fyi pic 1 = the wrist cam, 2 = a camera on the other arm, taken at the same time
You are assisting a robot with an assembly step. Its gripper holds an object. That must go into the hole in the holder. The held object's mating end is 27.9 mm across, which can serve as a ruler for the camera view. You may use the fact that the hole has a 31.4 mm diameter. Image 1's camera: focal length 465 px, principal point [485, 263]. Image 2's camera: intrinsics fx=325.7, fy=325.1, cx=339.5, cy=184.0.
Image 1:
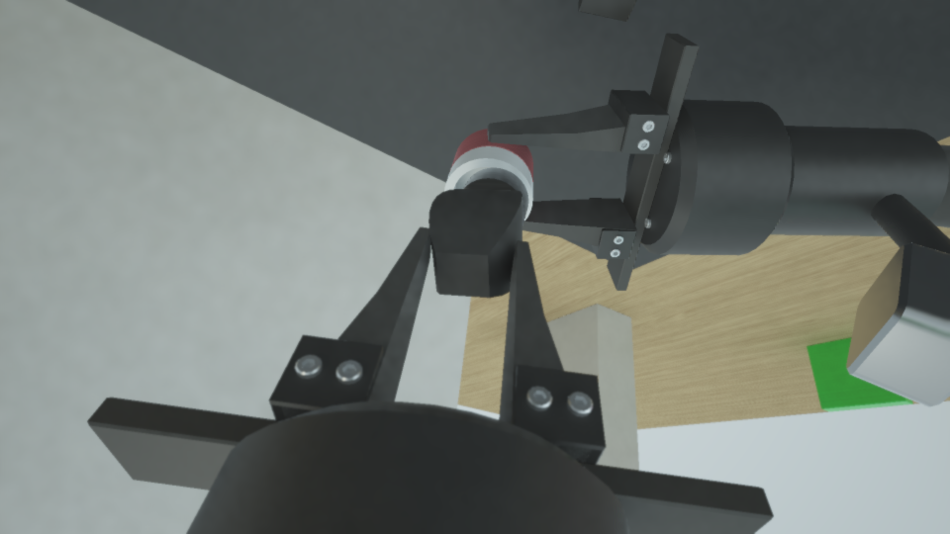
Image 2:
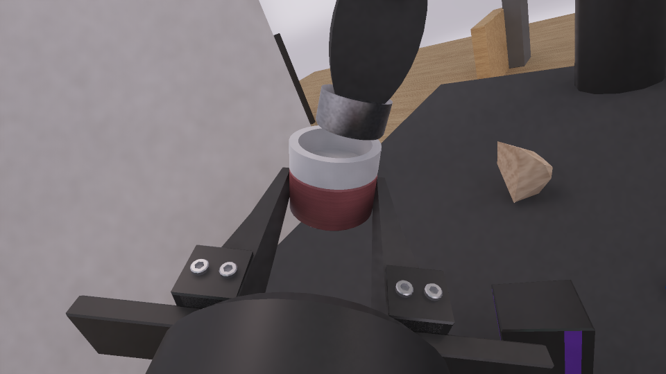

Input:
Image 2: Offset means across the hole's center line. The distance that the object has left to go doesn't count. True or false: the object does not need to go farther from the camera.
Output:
False
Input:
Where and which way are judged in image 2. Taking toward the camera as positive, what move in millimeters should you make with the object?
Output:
-4 mm
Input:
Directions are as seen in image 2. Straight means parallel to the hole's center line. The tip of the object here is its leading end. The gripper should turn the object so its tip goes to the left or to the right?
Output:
So the tip goes to the right.
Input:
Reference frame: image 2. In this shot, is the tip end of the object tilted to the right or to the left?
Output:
It's tilted to the left.
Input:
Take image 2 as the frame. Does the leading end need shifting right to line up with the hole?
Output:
no
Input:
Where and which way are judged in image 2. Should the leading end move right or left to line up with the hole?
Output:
left
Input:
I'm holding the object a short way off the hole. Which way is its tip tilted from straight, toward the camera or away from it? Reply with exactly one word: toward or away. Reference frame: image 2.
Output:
toward
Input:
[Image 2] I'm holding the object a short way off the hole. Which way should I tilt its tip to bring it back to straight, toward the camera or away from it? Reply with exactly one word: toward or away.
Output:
away
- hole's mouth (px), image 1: [488, 199]
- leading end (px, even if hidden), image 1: [495, 198]
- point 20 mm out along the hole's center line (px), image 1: [483, 224]
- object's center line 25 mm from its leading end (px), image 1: [485, 224]
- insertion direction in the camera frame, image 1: [0.09, -0.61, 0.78]
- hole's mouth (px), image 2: [335, 141]
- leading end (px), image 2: [349, 128]
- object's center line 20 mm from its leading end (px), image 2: [361, 77]
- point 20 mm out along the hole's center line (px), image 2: [338, 94]
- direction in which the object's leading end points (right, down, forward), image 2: [-0.20, 0.88, 0.42]
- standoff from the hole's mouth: 8 mm
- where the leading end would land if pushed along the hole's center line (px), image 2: [347, 146]
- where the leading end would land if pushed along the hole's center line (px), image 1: [497, 189]
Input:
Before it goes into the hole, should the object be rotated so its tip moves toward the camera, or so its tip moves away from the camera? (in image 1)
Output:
It should be rotated so its tip moves toward the camera.
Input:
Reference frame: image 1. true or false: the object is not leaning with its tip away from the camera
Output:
false
